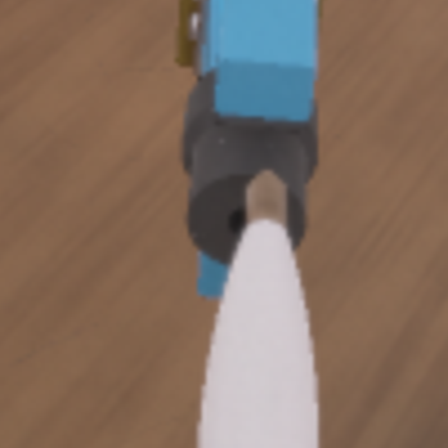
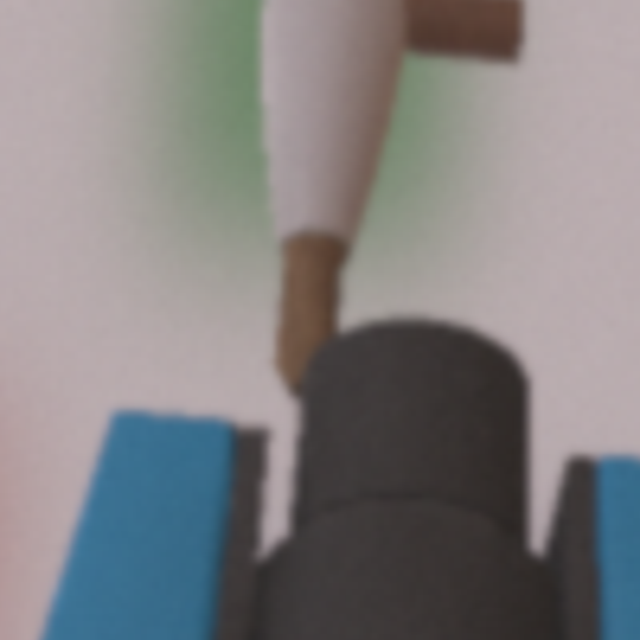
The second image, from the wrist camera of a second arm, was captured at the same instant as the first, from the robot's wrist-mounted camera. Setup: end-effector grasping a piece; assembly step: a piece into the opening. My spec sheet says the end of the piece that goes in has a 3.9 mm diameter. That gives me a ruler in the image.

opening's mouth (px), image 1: [246, 222]
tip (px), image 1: [267, 177]
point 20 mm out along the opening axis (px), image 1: [240, 339]
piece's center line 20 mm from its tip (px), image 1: [263, 292]
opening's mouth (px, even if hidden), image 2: [416, 387]
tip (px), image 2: [302, 392]
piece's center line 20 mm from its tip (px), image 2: [324, 147]
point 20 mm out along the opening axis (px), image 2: [428, 141]
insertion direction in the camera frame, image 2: [-0.05, 0.72, -0.69]
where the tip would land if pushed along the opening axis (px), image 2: [301, 394]
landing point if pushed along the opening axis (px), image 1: [267, 176]
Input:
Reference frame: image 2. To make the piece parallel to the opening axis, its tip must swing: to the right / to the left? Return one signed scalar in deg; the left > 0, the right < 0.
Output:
0.0
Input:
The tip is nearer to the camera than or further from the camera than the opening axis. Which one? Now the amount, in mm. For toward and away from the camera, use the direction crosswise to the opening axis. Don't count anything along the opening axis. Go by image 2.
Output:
further, 1.5 mm
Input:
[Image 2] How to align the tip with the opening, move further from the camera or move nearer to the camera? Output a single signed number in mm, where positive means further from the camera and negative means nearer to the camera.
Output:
-1.5
